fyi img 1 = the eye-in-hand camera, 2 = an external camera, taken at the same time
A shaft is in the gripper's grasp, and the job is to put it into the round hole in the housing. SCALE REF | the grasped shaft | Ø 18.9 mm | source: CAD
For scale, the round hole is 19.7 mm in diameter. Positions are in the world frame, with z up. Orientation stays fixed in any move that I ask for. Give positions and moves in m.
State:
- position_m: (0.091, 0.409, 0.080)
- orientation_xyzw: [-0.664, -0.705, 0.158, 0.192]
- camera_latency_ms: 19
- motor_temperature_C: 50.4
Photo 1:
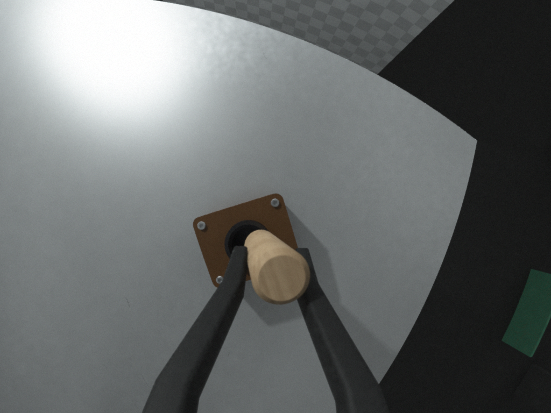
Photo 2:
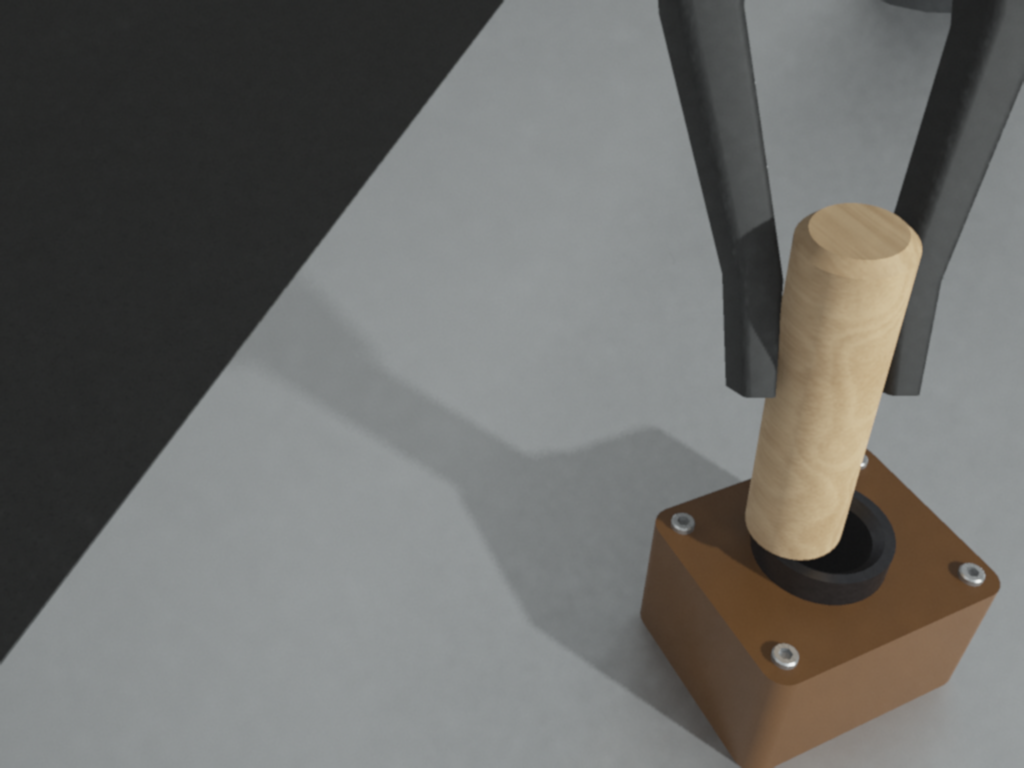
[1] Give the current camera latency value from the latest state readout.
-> 19 ms
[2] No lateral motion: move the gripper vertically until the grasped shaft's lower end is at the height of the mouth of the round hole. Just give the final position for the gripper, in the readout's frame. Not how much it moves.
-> (0.091, 0.409, 0.079)
